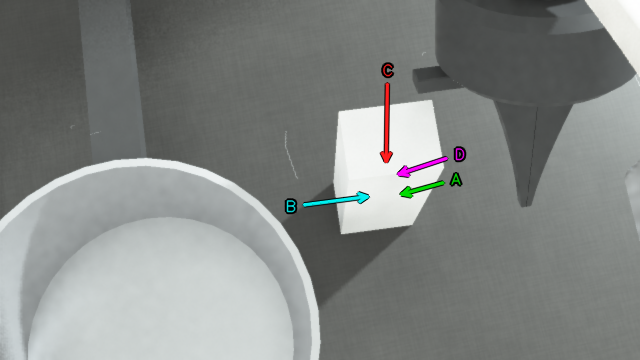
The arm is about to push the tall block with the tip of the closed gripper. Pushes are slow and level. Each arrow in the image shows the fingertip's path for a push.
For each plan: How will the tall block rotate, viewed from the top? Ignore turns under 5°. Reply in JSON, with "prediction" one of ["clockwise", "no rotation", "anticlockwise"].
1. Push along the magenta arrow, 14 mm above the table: {"prediction": "anticlockwise"}
